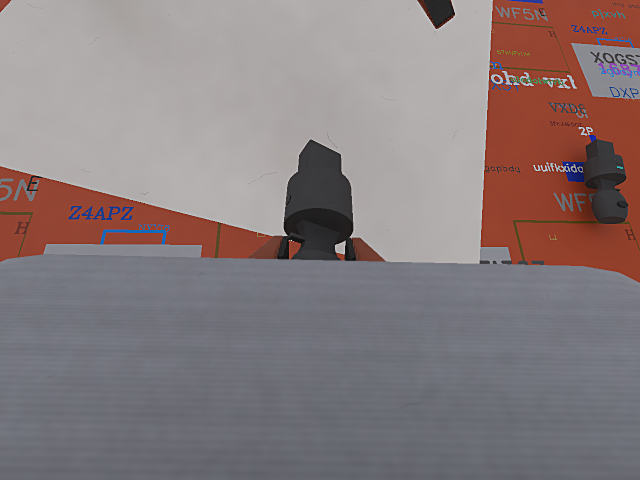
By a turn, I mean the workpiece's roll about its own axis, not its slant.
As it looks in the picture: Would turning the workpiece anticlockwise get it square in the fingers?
yes
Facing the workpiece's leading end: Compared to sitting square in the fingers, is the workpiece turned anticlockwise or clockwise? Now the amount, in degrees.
anticlockwise, 30°
